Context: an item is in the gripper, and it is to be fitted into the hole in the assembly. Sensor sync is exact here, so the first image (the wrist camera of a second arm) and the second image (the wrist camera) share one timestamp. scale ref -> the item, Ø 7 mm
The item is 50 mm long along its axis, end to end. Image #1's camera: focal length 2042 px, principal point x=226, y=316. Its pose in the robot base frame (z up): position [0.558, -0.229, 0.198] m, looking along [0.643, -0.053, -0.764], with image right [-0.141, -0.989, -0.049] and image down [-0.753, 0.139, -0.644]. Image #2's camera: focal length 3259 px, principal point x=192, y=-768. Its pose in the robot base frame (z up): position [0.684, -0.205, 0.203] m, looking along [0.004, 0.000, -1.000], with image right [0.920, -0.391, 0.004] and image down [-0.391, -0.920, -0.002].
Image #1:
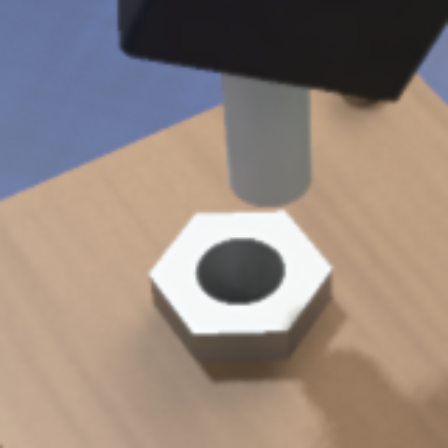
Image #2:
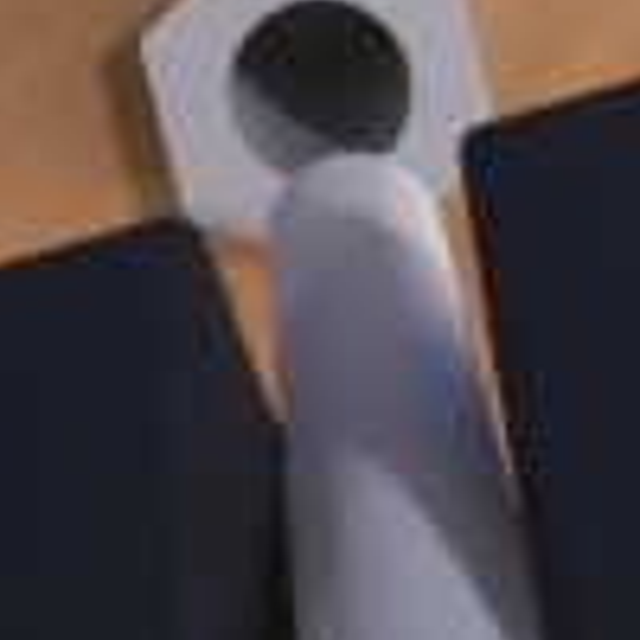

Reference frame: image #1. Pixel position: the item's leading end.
x=270, y=177
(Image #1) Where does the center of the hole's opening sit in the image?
x=240, y=271
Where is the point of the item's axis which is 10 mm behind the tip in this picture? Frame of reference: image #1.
x=266, y=89
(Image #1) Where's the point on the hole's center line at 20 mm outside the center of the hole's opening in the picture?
x=229, y=105
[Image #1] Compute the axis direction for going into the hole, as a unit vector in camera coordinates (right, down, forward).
[0.05, 0.64, 0.76]
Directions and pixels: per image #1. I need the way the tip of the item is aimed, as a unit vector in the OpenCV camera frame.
[0.05, 0.64, 0.76]
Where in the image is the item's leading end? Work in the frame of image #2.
x=353, y=242
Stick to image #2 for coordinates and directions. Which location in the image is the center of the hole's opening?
x=320, y=90
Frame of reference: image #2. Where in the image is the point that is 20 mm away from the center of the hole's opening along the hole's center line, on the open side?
x=344, y=233
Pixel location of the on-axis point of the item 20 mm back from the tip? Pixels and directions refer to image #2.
x=385, y=430
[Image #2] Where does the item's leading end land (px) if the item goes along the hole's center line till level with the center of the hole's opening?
x=338, y=158
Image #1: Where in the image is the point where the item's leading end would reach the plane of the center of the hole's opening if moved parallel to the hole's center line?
x=274, y=269
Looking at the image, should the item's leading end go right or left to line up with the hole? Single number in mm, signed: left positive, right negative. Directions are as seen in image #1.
3.0
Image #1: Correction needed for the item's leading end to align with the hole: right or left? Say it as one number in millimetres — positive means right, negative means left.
-3.0
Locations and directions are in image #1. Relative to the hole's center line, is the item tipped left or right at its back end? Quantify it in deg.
0°
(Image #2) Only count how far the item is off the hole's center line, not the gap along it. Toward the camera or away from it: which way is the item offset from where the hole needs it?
Away
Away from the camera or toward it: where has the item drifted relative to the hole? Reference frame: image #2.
Away from it
